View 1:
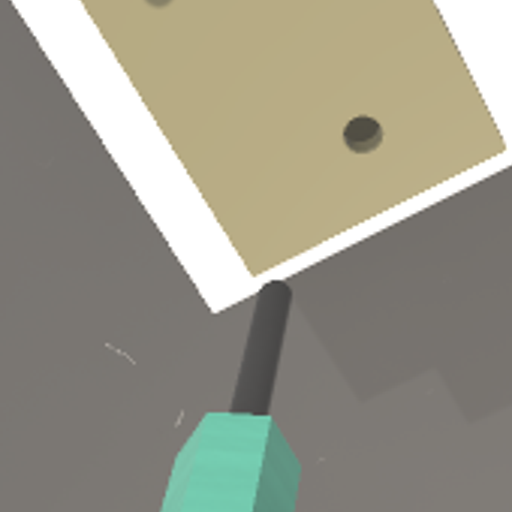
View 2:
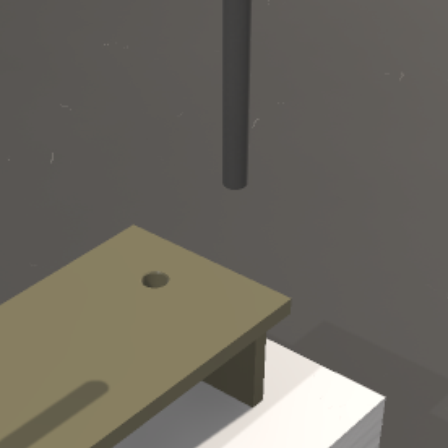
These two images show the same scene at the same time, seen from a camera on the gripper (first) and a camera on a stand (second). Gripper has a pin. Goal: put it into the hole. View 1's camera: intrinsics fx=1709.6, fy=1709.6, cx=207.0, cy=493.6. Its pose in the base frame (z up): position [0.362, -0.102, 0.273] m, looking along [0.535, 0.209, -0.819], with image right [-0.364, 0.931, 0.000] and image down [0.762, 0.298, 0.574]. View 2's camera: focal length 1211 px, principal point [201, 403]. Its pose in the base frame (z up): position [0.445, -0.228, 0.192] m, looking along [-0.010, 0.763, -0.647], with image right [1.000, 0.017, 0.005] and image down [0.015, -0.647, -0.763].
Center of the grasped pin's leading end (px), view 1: [275, 295]
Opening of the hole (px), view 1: [362, 134]
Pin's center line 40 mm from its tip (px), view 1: [237, 466]
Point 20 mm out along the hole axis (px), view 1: [375, 204]
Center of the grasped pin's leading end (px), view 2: [235, 183]
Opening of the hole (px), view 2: [154, 279]
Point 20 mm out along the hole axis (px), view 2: [152, 178]
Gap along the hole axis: 2.34 cm
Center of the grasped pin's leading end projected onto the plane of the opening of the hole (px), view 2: [231, 303]
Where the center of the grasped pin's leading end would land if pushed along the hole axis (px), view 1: [269, 208]

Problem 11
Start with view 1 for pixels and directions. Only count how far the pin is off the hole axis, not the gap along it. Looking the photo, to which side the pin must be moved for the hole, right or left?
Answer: Right

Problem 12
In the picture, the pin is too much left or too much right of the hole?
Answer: Too much left

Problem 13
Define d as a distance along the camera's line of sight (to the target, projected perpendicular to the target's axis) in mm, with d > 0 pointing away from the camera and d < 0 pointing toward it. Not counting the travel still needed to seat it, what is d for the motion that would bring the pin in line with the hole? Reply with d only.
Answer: -8.2

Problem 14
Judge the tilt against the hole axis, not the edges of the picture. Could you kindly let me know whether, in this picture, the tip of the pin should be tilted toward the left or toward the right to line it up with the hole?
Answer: The tip should be tilted toward the left.

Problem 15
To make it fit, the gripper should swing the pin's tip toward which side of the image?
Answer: Left

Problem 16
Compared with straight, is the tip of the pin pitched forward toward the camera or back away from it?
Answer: The tip is pitched back away from the camera.

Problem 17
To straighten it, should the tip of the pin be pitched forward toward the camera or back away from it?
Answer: The tip should be pitched forward toward the camera.
